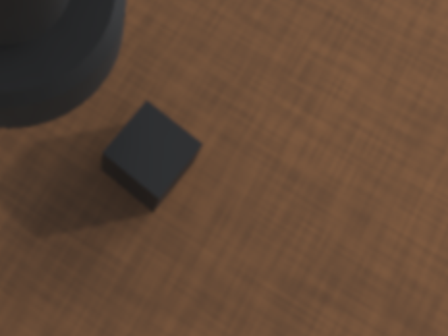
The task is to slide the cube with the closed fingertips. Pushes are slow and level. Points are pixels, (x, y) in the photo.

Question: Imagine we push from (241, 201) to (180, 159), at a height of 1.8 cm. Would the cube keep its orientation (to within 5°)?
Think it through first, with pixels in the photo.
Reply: In the photo, it goes mostly left.
The center of mass is at (150, 157).
The push's line passes above the center of mass.
Pushing left, above the center of mass, turns it counterclockwise.
Answer: No.
